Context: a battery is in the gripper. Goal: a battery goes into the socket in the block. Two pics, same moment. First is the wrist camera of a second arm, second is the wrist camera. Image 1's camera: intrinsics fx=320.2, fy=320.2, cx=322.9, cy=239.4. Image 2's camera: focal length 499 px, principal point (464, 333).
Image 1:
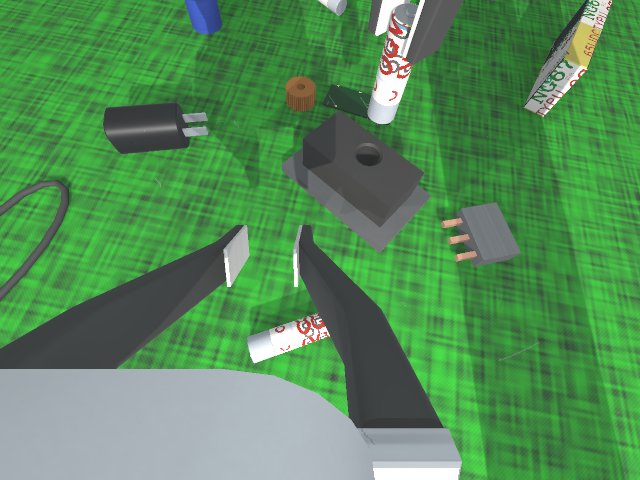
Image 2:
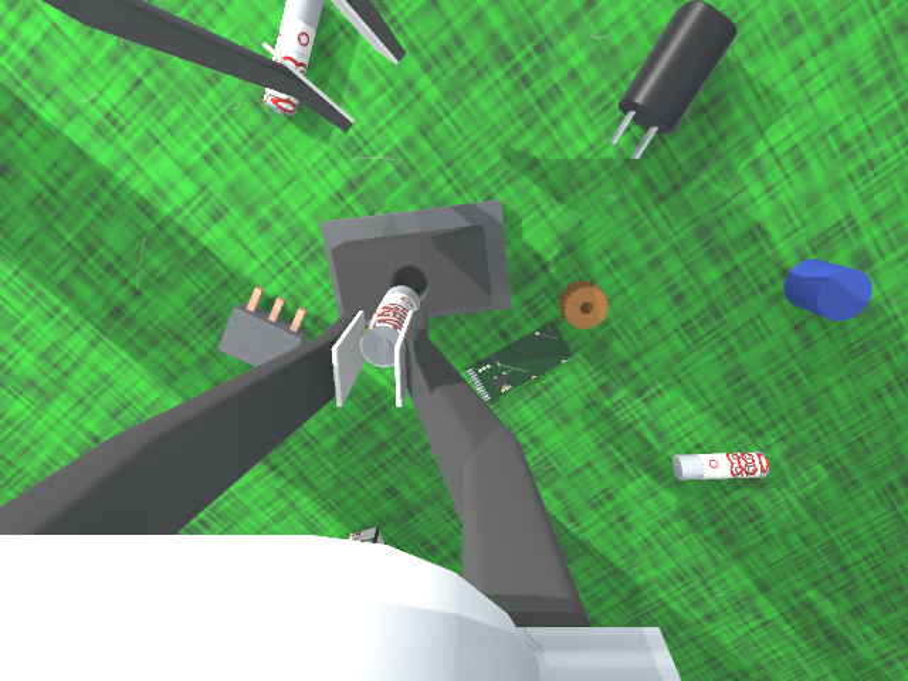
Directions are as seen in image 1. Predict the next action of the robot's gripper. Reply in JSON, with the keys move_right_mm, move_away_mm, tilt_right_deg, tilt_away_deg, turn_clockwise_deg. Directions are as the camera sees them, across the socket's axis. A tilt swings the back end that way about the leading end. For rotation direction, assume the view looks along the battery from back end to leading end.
{"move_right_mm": 0.0, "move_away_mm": 0.1, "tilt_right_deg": 0, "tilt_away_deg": 0, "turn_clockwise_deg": 0}
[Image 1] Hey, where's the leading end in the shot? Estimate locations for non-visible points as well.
(380, 114)
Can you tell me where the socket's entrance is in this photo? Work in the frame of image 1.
(368, 154)
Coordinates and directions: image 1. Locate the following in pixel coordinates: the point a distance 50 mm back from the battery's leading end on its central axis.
(411, 14)
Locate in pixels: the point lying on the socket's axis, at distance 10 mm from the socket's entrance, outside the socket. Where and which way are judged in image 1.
(371, 143)
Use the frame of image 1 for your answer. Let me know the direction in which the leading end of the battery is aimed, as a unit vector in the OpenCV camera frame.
[-0.07, 0.40, 0.91]
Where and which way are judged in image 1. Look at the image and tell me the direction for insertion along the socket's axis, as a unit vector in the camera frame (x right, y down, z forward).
[-0.07, 0.40, 0.92]
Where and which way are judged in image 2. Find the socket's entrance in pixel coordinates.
(410, 284)
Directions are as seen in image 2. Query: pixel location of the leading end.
(401, 303)
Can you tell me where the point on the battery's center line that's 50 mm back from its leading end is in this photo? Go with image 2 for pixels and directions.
(383, 346)
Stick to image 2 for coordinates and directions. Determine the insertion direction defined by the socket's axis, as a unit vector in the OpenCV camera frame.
[0.00, -0.32, 0.95]
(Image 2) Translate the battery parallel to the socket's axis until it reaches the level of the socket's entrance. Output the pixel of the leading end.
(410, 284)
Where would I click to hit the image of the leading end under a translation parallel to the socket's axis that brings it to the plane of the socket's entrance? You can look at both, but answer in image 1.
(368, 154)
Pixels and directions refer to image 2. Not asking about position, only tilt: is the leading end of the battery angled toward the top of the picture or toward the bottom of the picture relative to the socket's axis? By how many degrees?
0 deg
